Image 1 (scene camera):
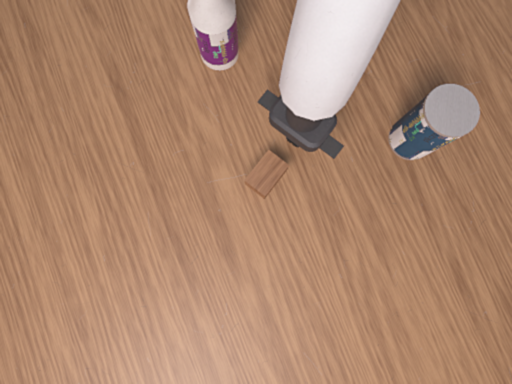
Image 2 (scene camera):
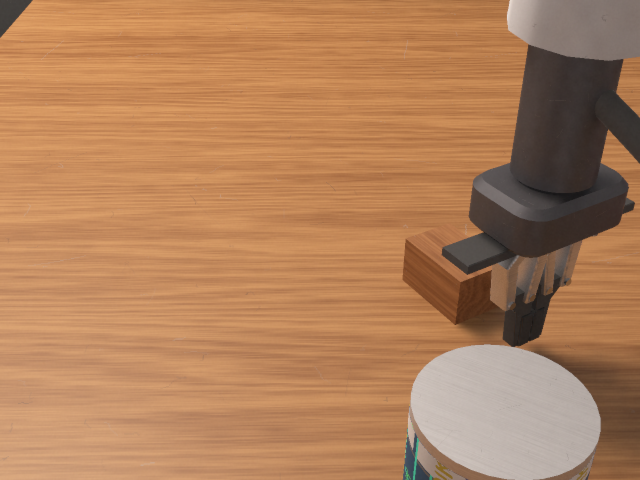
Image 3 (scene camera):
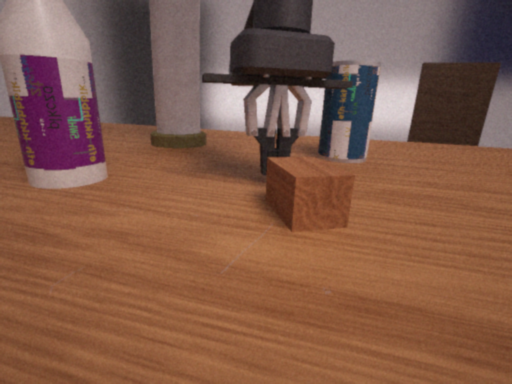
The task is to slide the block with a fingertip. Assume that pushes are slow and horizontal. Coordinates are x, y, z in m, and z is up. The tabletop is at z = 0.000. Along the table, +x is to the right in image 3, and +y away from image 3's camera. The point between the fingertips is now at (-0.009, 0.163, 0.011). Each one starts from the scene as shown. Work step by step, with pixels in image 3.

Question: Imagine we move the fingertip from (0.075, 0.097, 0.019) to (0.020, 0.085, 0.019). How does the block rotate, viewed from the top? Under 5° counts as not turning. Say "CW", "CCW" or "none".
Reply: Center of mass: (304, 189)
Path: (404, 190) to (328, 193)
Looking along the push, its line passes 0.015 m left of the center of mass.
Pushing on the left turns it clockwise.
Answer: CW

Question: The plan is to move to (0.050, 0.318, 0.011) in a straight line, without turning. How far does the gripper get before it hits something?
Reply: Path of the gripper's tip: (274, 173) to (308, 148)
Height above the table: 0.011 m to 0.011 m
After 0.097 m, the body of the gripper hits the can at (346, 88).
Answer: About 0.097 m

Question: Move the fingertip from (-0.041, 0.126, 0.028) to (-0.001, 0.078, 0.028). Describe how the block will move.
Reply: Center of mass: (304, 189)
Path: (236, 162) to (297, 181)
Looking along the push, its line passes 0.019 m right of the center of mass.
Pushing on the right turns it counterclockwise.
Answer: It slides, and turns counterclockwise by about 10° (seen from above).

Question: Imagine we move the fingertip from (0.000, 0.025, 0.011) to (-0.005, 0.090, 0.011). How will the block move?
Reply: Center of mass: (304, 189)
Path: (313, 252) to (286, 201)
Looking along the push, its line passes 0.013 m left of the center of mass.
Pushing on the left turns it clockwise.
Answer: It slides, and turns clockwise by about 15° (seen from above).

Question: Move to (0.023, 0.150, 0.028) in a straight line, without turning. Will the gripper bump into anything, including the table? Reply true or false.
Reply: Path of the gripper's tip: (274, 173) to (313, 159)
Height above the table: 0.011 m to 0.028 m
Nothing is in the way.
Answer: false
